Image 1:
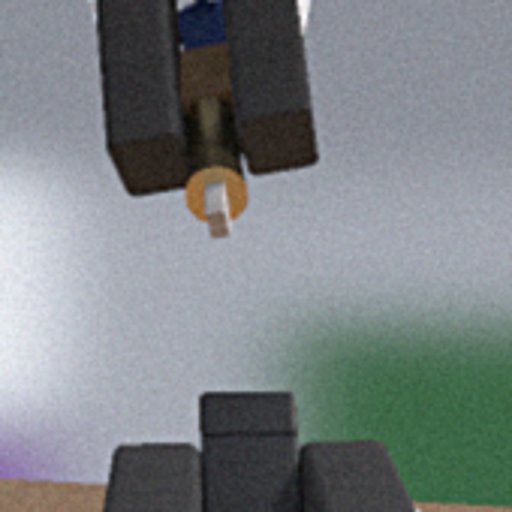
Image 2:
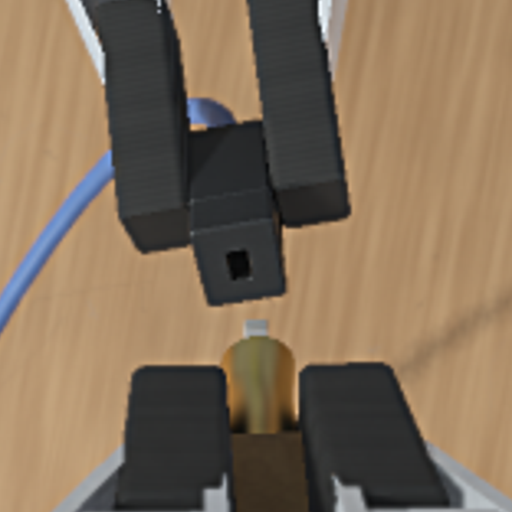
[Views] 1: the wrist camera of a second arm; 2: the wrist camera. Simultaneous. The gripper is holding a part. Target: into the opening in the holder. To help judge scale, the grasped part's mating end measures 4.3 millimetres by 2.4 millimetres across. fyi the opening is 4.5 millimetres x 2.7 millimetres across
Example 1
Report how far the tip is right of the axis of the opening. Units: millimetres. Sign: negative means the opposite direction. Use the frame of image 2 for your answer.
1.5

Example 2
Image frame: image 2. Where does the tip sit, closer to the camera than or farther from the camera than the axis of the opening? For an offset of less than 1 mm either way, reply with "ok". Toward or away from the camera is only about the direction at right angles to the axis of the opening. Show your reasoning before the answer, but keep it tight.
Image 2: tip at [255, 333], opening at [239, 265]
Image 1: tip at [218, 225], opening at [245, 426]
Let g be the gap along the axis, d the offset away from image 2's camera, and s the offset to the right in image 2
s ≈ 1.5 mm
In image 2 it looks 7.5 mm out along the axis: 0.61 g + 0.79 d - 0.01 s = 7.5
In image 1 it looks 25.0 mm out along the axis: 0.75 g - 0.66 d - 0.05 s = 25.0
Solving: g = 24.9 mm, d = -9.7 mm
So: closer
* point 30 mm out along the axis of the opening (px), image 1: [237, 256]
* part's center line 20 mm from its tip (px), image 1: [213, 128]
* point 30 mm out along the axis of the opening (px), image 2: [247, 428]
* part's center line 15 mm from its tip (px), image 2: [262, 428]
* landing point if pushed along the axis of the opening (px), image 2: [247, 202]
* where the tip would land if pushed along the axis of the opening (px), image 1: [223, 370]

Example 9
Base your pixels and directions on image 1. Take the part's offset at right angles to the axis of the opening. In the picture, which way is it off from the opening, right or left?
left

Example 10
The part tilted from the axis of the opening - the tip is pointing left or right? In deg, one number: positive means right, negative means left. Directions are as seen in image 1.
0

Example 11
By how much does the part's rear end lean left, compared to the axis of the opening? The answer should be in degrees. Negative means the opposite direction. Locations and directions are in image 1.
0
